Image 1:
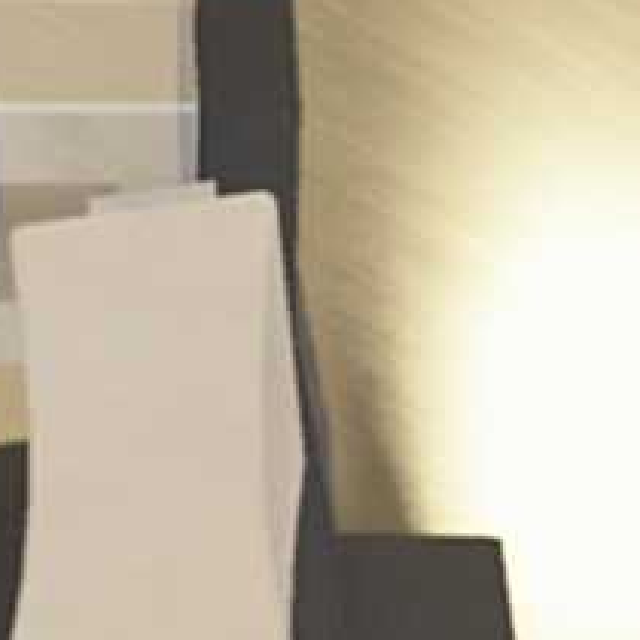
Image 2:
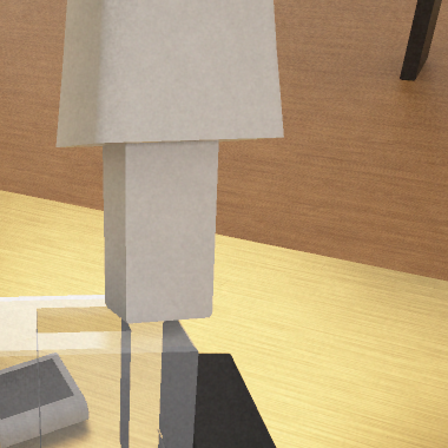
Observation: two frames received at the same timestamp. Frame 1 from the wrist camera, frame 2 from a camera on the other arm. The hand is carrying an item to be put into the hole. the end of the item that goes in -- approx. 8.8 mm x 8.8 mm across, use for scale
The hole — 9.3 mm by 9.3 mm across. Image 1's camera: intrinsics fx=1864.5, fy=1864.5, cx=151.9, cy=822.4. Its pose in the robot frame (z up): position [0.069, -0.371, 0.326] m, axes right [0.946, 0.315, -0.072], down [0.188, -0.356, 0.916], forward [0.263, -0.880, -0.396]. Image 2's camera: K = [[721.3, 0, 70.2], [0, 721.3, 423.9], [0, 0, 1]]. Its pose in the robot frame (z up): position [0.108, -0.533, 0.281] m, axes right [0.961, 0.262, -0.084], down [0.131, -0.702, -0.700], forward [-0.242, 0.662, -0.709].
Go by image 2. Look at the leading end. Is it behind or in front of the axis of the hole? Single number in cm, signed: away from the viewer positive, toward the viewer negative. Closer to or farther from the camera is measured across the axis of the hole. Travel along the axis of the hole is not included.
0.08
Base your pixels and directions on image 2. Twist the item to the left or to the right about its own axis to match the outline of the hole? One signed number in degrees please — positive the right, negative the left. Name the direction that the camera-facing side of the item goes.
-8.9
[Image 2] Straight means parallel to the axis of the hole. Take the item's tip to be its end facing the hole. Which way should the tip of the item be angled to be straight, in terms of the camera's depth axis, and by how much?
Away from the camera, 3.9°
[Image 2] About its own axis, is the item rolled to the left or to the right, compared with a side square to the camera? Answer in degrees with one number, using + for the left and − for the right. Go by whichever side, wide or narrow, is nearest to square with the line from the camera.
-17.4
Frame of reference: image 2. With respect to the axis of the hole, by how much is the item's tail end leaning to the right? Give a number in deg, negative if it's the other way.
-1.2
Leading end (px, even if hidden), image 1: [161, 246]
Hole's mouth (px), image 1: [52, 243]
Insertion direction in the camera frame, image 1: [-0.02, -0.72, 0.70]
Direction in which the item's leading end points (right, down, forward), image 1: [0.00, -0.67, 0.75]
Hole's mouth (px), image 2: [81, 318]
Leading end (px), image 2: [156, 312]
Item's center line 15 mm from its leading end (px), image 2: [157, 158]
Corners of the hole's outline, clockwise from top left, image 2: [36, 308], [121, 306], [131, 330], [36, 333]
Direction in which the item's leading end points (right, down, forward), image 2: [0.03, 0.94, 0.35]
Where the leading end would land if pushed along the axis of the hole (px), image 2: [156, 316]
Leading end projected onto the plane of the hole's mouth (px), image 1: [161, 243]
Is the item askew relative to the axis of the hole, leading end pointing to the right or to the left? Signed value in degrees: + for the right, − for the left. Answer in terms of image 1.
0.9
